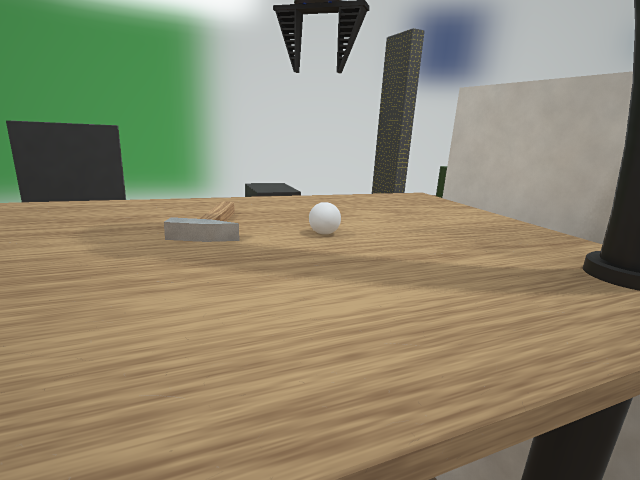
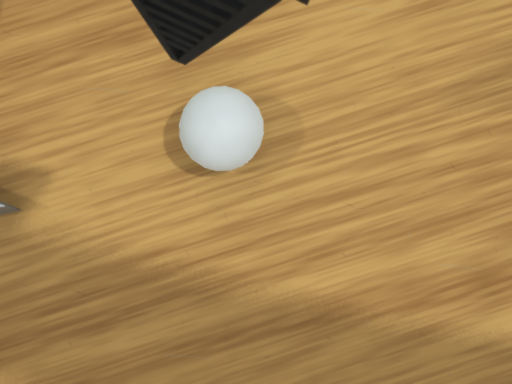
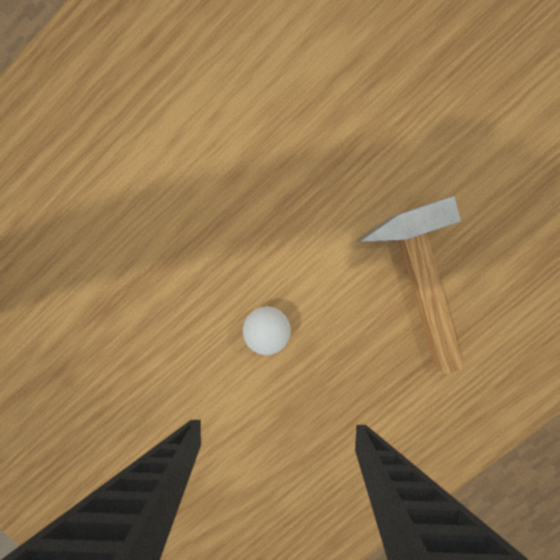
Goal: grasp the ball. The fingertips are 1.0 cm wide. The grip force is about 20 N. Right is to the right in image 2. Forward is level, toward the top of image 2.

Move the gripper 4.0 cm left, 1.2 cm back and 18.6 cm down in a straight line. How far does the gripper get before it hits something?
All the way
